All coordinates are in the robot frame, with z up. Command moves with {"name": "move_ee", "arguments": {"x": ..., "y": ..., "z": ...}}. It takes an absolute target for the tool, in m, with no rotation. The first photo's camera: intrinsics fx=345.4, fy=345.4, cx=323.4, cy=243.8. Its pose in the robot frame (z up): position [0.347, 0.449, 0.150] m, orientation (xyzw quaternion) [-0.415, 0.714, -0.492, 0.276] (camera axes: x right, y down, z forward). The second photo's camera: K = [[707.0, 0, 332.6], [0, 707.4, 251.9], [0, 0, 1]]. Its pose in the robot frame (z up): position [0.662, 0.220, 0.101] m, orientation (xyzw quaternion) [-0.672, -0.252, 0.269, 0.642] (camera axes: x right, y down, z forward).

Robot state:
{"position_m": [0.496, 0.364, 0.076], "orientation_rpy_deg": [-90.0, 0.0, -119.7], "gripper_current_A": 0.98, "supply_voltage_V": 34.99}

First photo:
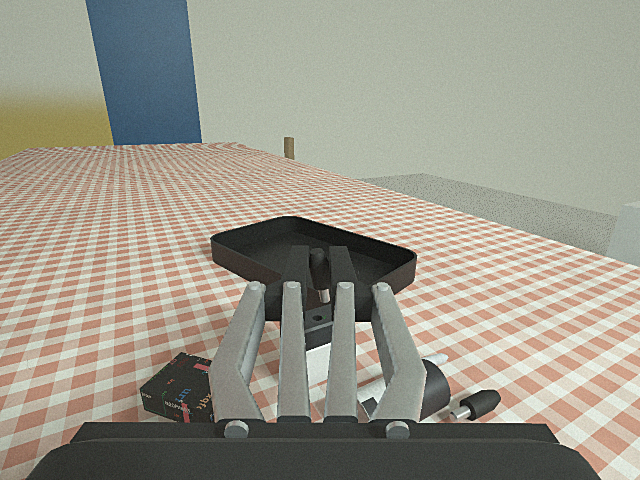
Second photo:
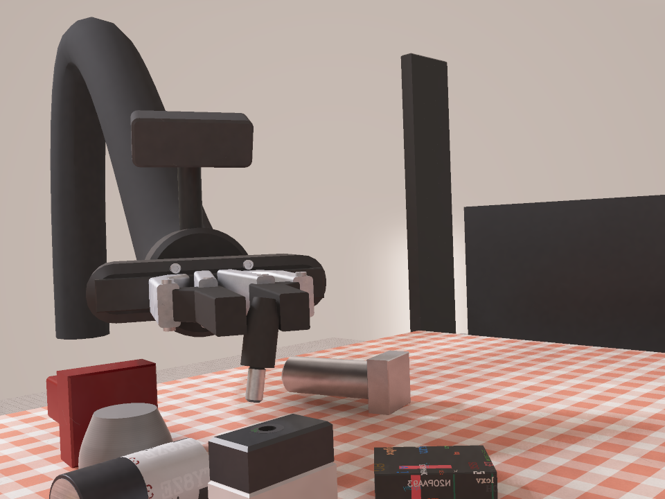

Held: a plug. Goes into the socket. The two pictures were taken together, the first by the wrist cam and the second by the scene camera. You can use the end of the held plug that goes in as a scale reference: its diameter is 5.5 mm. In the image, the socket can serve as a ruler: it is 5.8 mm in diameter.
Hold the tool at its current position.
{"name": "move_ee", "arguments": {"x": 0.496, "y": 0.364, "z": 0.076}}
